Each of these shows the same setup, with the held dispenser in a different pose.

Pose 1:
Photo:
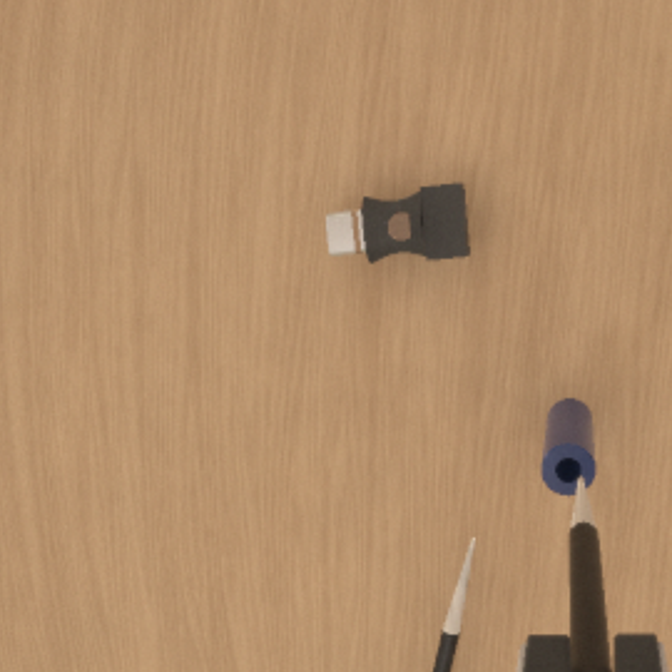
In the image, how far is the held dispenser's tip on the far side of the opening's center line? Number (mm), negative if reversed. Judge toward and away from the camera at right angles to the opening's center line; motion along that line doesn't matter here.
-0.5
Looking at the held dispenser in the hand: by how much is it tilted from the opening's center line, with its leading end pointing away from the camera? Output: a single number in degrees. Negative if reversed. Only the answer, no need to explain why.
0
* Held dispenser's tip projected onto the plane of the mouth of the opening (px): [580, 468]

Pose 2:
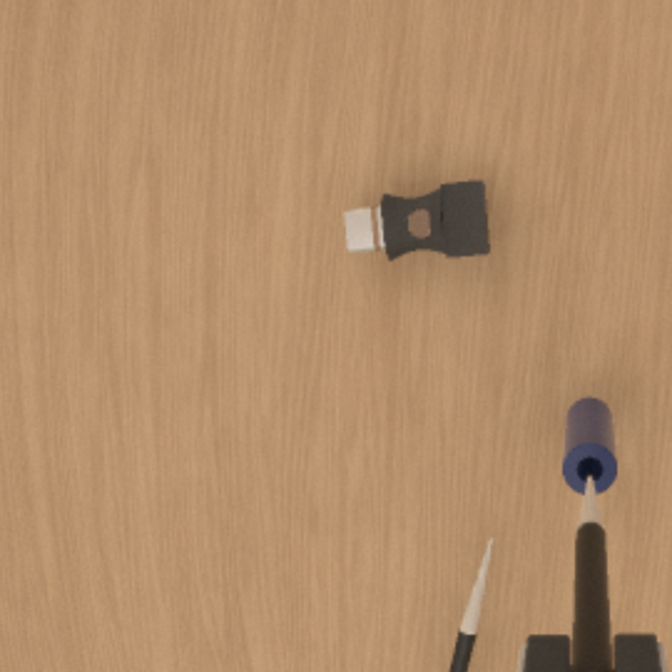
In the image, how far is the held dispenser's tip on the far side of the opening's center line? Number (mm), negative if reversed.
0.0
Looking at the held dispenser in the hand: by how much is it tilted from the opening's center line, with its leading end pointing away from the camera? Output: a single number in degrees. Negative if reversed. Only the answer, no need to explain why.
0
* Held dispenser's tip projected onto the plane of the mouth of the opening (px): [589, 469]

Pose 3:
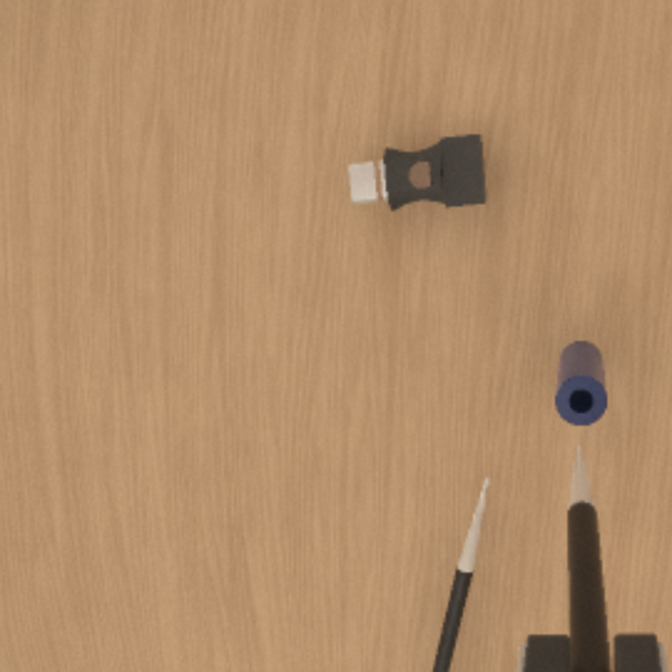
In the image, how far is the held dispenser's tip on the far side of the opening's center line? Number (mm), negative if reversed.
6.0
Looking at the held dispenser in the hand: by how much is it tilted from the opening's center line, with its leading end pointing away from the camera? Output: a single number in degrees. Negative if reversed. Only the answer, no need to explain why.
-4
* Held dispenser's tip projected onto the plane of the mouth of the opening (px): [578, 419]

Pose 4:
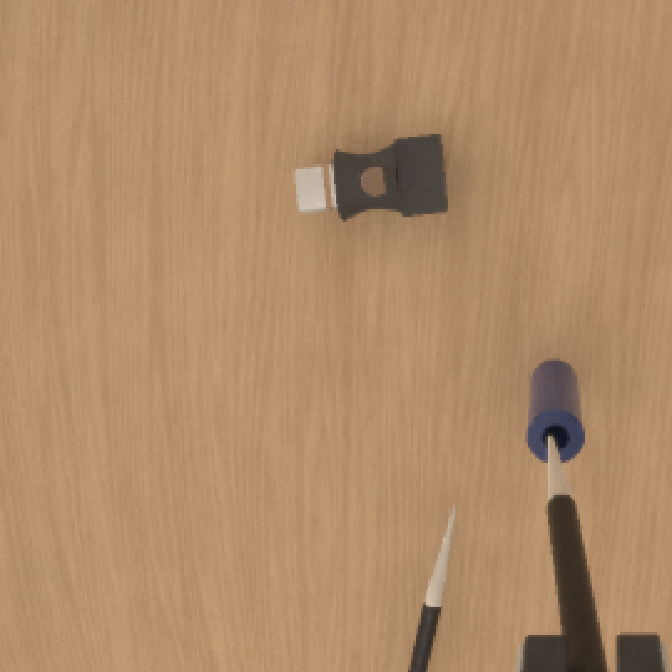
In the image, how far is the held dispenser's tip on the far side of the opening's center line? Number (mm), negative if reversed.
0.0
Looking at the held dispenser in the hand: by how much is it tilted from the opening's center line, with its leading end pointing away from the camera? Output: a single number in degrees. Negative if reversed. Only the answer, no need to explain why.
-4
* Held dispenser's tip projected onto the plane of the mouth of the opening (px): [550, 437]

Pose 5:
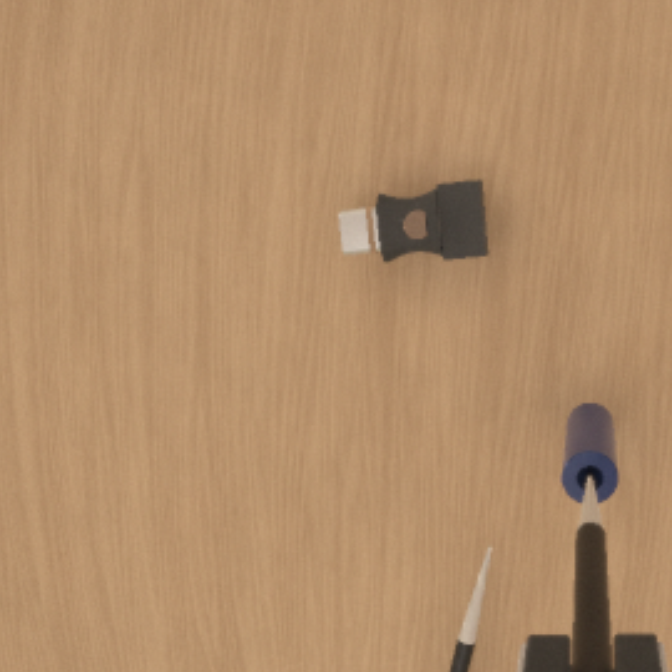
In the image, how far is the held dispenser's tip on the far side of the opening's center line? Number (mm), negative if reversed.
-0.1
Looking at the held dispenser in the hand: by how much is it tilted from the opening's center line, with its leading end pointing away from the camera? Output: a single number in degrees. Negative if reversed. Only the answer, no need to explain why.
0
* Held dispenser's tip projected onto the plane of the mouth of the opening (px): [590, 478]

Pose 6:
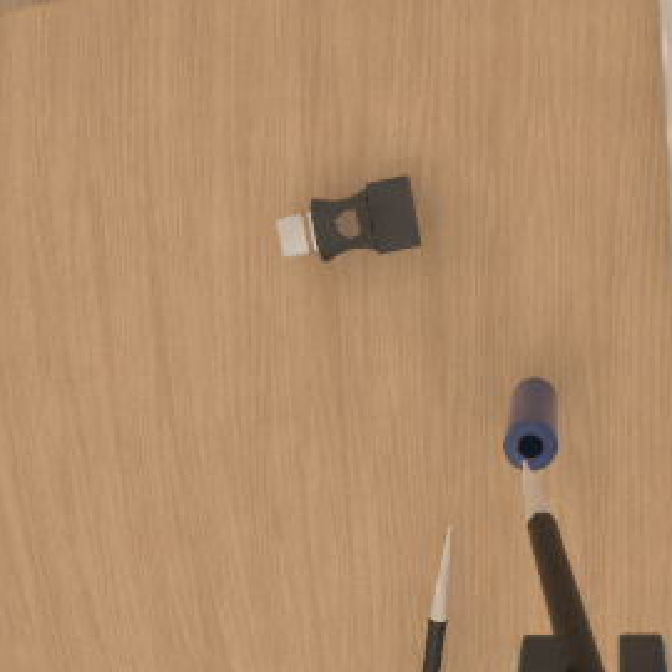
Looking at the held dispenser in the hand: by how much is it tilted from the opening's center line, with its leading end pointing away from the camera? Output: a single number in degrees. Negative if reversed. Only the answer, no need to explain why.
-1
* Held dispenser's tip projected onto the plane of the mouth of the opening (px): [525, 446]

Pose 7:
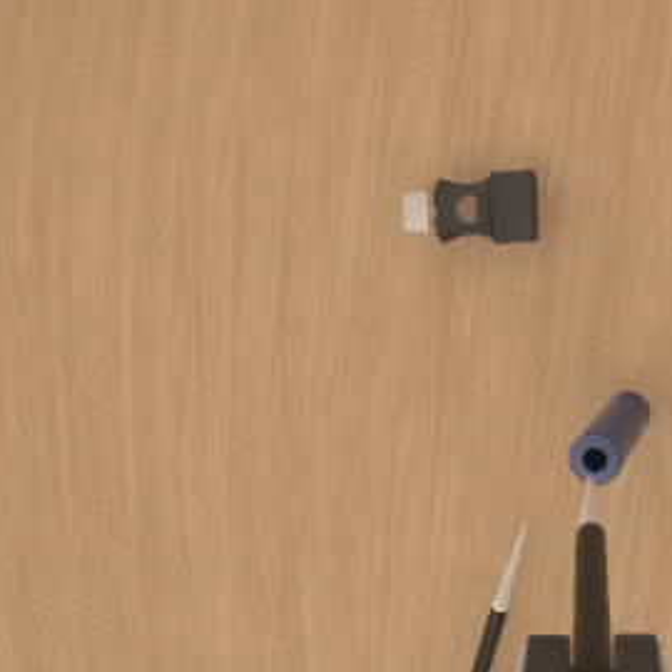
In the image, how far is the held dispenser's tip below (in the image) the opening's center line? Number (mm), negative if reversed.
2.4
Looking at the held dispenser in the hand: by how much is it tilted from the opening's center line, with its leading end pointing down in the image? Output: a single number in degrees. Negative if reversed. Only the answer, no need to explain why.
0
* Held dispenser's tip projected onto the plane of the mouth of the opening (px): [597, 467]
